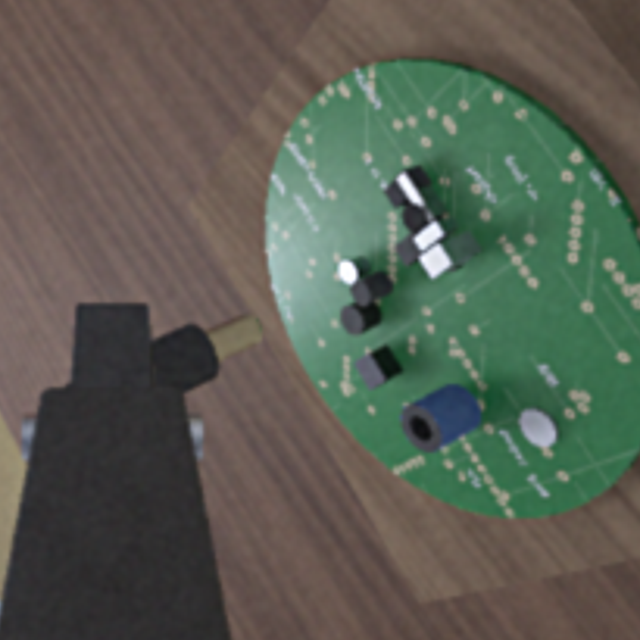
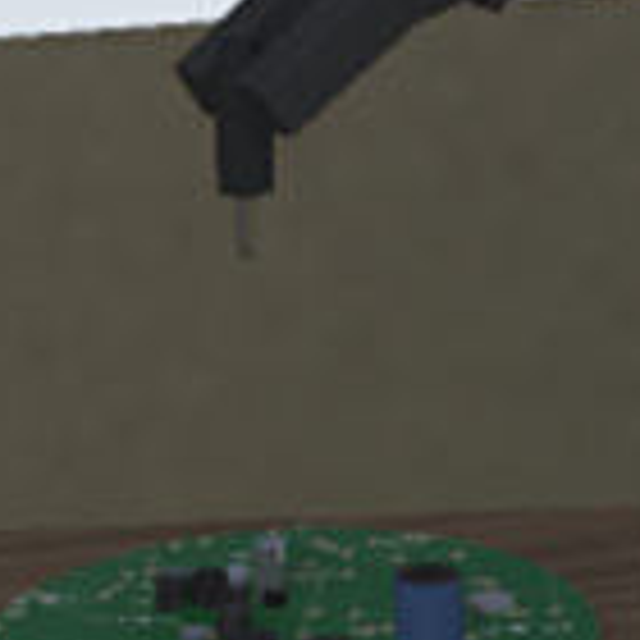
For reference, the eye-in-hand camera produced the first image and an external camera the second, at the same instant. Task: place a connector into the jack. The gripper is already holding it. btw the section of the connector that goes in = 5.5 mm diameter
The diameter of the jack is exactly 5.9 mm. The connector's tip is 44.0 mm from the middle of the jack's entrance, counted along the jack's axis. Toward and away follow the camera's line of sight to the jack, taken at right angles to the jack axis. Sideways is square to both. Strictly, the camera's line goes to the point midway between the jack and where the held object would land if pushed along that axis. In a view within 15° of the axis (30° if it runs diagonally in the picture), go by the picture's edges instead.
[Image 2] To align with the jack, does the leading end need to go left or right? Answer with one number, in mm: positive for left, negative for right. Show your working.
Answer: Leading end at (249, 254), jack at (427, 574)
Gap along the axis ≈ 44.0 mm
Pushed straight in, it lands at (264, 512)
Its miss has a component of 158.7 px left
Scale that way ≈ 6.18 px/mm
Offset = 158.7 / 6.18 = 25.7 mm
=> -25.7
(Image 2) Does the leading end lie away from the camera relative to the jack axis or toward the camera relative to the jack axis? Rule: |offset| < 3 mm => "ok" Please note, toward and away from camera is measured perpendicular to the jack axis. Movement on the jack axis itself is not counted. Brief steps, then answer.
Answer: Image 2: leading end at (249, 254), jack at (427, 574)
Image 1: leading end at (254, 326), jack at (420, 428)
Let g be the gap along the axis, d the offset away from image 2's camera, and s the offset to the right in image 2
s ≈ -25.7 mm
In image 2 it looks 52.3 mm out along the axis: 0.94 g + 0.34 d + 0.01 s = 52.3
In image 1 it looks 13.6 mm out along the axis: 0.77 g - 0.63 d - 0.01 s = 13.6
Solving: g = 44.1 mm, d = 32.7 mm
=> away
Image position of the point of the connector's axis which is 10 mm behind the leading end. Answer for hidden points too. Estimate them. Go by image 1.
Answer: (205, 349)
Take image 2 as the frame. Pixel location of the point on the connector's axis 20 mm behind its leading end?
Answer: (243, 136)
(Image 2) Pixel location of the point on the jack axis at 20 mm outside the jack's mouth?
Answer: (420, 450)
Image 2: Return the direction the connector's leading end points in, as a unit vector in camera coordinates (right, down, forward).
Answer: [0.04, 0.99, 0.12]
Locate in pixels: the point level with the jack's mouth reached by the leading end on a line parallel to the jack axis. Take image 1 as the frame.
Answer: (439, 248)
